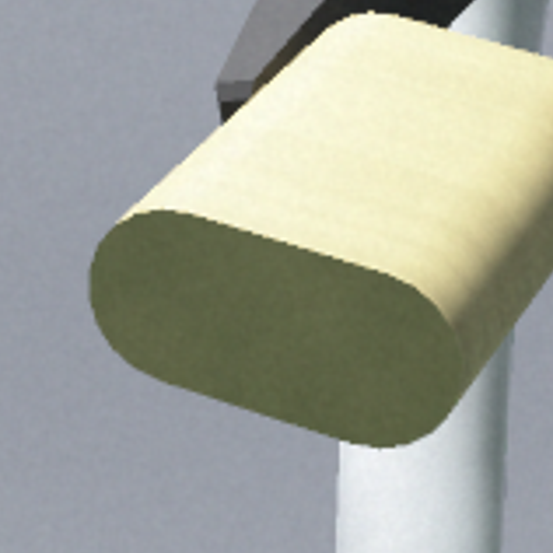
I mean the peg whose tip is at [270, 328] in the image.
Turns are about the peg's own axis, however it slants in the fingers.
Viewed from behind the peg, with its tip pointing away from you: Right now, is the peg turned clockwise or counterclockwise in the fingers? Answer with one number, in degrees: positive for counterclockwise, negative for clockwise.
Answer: 20.6
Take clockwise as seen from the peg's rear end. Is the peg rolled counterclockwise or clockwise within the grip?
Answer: Counterclockwise
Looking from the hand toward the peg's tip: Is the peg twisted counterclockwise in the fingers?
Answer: Yes
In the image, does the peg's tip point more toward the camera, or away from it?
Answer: Toward
